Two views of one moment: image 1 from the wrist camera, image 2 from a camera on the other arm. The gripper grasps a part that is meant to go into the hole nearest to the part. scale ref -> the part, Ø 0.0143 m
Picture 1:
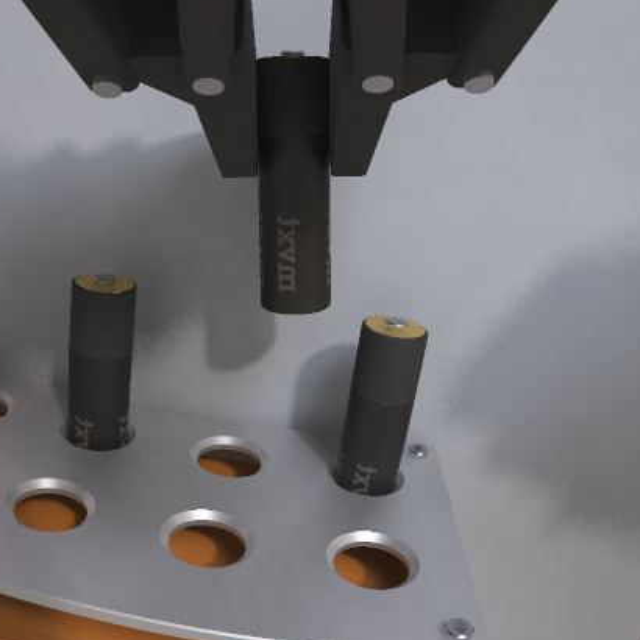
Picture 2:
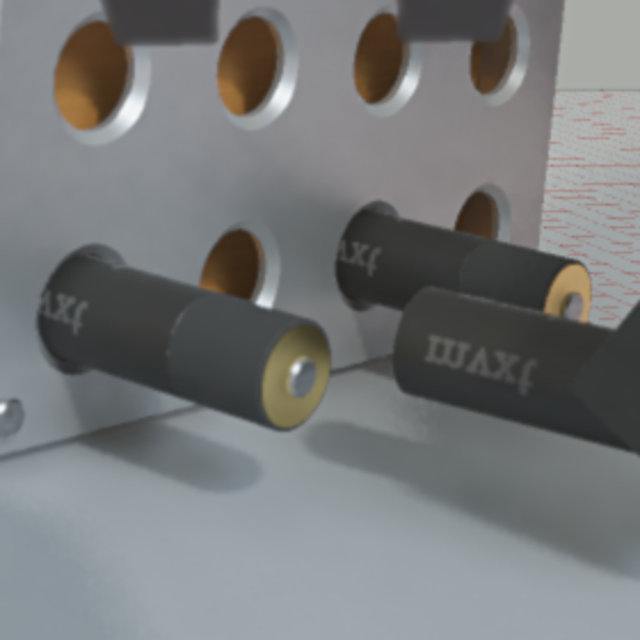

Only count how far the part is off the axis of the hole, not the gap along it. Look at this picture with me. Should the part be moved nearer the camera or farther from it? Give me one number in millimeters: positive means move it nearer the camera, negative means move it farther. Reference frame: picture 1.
-2 mm
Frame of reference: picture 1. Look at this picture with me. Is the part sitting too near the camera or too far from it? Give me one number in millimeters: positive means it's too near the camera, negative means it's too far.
+2 mm
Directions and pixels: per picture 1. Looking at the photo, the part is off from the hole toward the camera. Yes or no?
Yes
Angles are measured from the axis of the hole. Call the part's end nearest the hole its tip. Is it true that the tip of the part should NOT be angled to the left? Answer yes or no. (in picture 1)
no
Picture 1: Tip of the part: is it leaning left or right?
Right.
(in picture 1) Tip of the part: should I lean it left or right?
Left.
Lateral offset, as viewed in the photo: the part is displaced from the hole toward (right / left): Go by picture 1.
Right
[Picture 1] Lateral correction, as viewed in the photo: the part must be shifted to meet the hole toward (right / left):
Left
